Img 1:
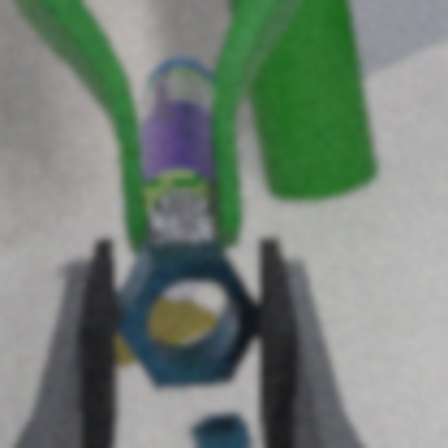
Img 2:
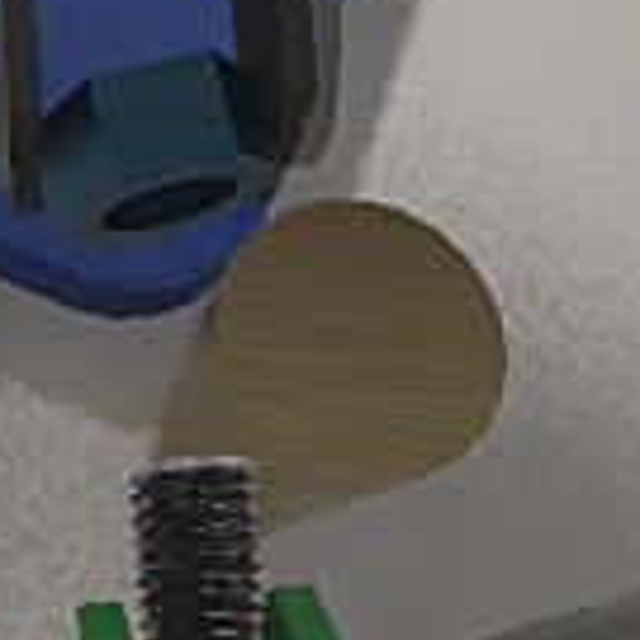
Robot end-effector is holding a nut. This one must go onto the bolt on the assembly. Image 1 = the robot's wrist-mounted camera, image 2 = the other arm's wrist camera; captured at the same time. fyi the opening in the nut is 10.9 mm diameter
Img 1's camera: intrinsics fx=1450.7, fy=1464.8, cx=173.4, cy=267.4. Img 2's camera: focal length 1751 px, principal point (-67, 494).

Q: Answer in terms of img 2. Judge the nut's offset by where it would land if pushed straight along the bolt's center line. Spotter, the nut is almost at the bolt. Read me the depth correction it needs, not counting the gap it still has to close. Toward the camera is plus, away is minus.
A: -2 mm

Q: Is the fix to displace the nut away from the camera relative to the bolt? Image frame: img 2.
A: Yes

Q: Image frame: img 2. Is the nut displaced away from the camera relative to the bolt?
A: No

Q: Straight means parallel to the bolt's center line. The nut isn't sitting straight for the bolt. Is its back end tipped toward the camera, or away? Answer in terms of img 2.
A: Toward

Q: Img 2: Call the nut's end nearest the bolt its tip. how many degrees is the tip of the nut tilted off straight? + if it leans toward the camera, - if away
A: -2°

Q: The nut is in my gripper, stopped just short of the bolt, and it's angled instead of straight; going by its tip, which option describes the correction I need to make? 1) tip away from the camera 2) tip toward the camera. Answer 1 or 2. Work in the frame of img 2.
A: 2

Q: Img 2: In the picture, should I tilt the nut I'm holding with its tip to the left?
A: Yes

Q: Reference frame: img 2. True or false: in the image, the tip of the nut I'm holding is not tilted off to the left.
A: True

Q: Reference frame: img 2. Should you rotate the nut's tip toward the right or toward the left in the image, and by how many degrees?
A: Toward the left, 10°
